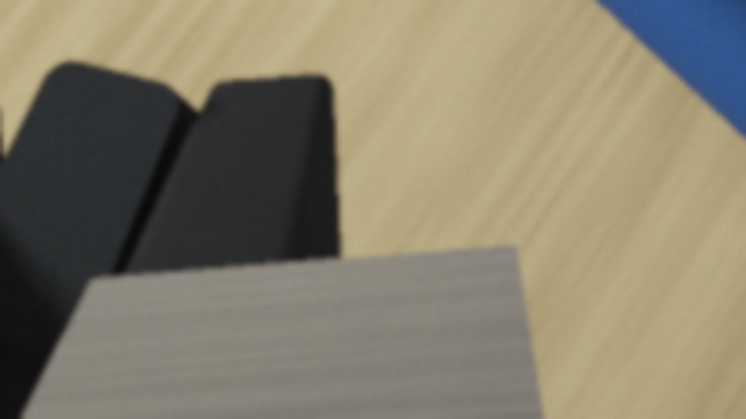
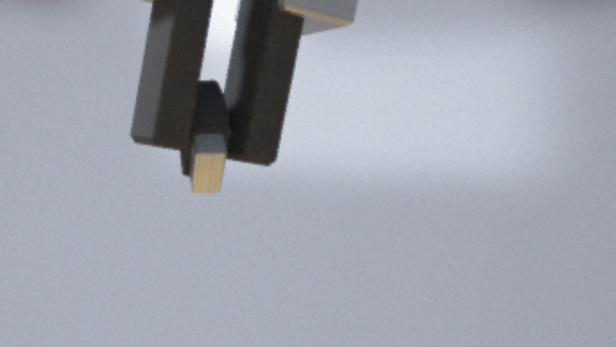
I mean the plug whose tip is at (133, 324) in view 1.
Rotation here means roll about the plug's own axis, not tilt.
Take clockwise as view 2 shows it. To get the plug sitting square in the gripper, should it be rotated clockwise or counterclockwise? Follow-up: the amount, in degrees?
Clockwise, 18°
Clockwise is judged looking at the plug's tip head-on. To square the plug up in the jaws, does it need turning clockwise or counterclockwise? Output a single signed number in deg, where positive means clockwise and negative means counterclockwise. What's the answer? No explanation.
+18
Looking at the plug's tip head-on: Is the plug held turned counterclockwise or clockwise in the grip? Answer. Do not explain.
Counterclockwise
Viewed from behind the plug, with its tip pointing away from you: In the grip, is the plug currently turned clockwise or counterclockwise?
Clockwise
